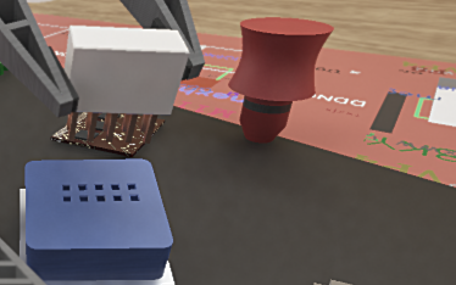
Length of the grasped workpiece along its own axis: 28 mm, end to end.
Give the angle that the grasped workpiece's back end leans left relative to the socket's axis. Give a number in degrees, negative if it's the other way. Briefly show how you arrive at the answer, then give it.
Leading end at (107, 134)
20 mm back along its center line: (121, 67)
If it were straight, that would be at (115, 67)
The difference has a component of 6.2 px right
At about 4.17 px/mm, that's 6.2 / 4.17 = 1.5 mm
Its back end leans asin(1.5 / 20) = 4° that way, so its leading end points left
Final answer: -4
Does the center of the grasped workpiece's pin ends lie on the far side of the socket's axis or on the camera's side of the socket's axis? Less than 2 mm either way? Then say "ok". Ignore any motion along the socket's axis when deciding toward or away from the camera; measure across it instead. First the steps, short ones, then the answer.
Leading end at (107, 134), socket at (100, 192)
Gap along the axis ≈ 23.8 mm
Pushed straight in, it lands at (99, 199)
Its miss has a component of 6.6 px towards the camera
Scale that way ≈ 2.2 px/mm
Offset = 6.6 / 2.2 = 3.0 mm
Final answer: camera's side
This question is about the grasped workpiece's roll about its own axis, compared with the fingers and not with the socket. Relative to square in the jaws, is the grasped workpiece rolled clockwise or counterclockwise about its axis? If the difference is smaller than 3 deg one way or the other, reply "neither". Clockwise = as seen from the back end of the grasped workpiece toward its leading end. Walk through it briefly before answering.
Across its leading end, its midline runs from (67, 133) to (147, 136)
Square in the fingers, that would run from (70, 141) to (142, 128)
So it's rolled about 19° clockwise
Final answer: clockwise
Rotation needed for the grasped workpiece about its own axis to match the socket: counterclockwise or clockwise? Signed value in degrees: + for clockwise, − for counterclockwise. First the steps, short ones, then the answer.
Across its leading end, its midline runs from (67, 133) to (147, 136)
Matched to the socket, that would run from (67, 132) to (147, 136)
So it's rolled about 1° counterclockwise
Final answer: 1
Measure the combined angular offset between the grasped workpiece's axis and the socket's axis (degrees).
4
